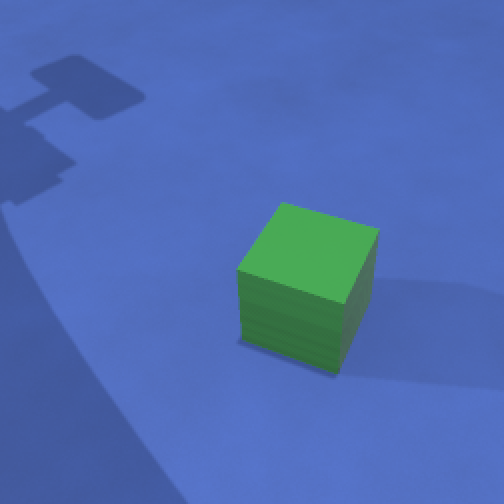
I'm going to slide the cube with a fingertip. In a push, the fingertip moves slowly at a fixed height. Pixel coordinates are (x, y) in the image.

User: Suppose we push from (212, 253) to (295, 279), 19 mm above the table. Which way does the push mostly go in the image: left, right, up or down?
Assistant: right

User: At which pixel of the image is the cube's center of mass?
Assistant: (309, 286)

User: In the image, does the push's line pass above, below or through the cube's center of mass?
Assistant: Through it

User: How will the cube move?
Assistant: It slides along with almost no turn.
